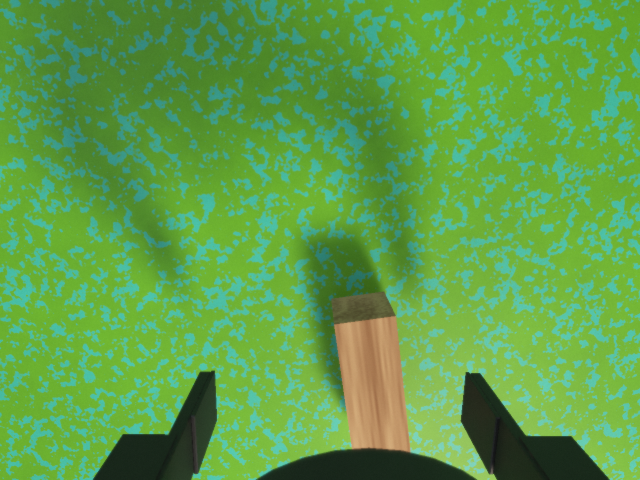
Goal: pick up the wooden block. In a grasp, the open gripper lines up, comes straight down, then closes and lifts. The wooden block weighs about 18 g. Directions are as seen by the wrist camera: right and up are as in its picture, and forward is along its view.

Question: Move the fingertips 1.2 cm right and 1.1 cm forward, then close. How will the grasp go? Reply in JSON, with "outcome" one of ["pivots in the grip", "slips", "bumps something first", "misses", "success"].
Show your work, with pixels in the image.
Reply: Open fingertips: (257, 383) and (485, 385)
Their height above the table: 2.2 cm
Way in: clear.
The fingers overlap it by 0.3 cm from their tips.
Width at the pads: 2.4 cm
Once gripped, the pads press on it head-on.
Weight: about 18 g
Center of mass: (369, 373), 0.1 cm horizontally from the middle of where it's gripped
The pads can hold that.
Answer: {"outcome": "success"}
